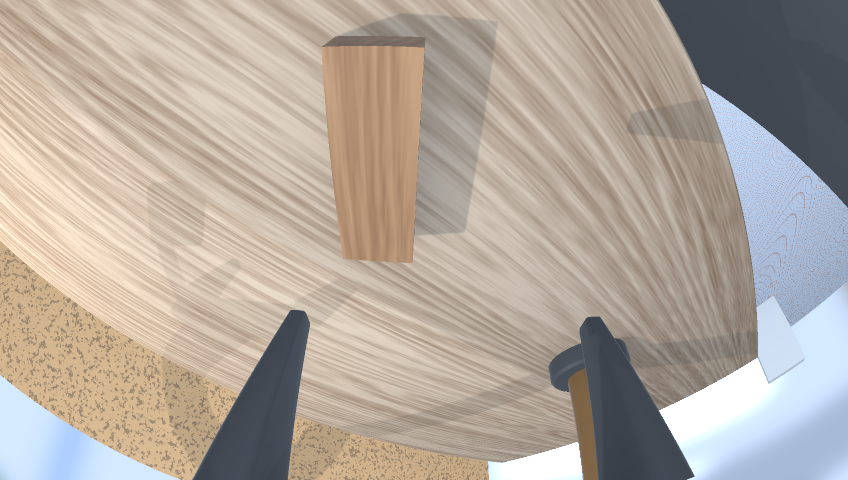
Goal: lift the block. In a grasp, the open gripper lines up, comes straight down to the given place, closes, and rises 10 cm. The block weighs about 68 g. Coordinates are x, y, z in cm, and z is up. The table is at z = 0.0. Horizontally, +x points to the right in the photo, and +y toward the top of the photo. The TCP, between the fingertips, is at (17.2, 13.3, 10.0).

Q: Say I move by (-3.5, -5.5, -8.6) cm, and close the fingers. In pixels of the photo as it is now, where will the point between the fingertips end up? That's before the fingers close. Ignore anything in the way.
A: (382, 253)

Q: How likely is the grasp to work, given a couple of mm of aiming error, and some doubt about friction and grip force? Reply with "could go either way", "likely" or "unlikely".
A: could go either way
